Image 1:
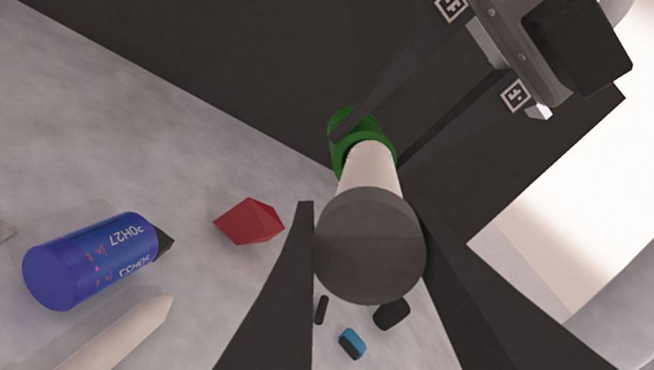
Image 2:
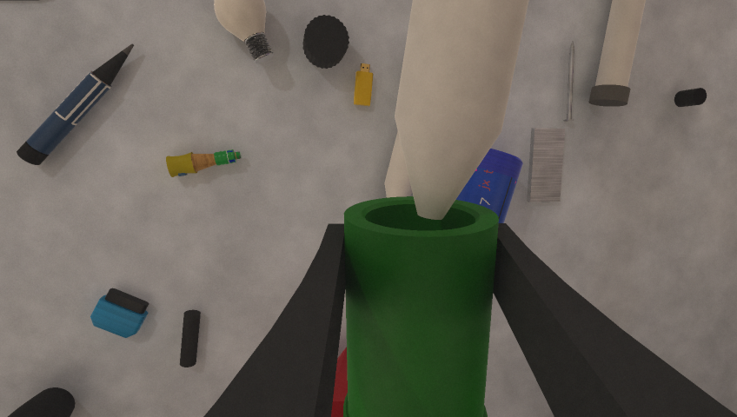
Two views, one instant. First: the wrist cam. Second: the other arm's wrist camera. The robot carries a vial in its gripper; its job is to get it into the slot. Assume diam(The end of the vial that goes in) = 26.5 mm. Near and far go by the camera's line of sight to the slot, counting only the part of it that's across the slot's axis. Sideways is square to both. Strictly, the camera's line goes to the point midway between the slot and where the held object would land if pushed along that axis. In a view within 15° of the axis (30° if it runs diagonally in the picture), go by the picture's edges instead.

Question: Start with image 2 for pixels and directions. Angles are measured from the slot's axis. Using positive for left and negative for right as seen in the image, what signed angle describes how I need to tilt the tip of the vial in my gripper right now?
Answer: -8°
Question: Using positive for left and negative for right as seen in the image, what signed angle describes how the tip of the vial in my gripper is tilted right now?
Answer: 8°
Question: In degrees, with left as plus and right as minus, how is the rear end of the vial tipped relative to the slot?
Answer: -8°
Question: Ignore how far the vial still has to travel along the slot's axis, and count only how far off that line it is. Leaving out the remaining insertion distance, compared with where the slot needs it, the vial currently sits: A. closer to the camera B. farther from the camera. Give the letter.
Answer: A
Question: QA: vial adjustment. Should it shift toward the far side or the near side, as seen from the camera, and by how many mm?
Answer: Far side, 5.8 mm
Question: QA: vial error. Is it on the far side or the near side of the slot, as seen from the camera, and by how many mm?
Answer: Near side, 5.8 mm
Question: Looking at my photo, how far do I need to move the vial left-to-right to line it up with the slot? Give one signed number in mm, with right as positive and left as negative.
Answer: -2.8 mm
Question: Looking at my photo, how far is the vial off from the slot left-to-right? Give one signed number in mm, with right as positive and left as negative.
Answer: +2.8 mm
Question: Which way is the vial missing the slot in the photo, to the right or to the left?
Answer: It's missing it to the right.
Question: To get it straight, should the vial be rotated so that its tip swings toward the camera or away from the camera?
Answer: Away from the camera
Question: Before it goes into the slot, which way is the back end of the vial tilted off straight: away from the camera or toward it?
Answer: The back end is tilted 4° away from the camera.
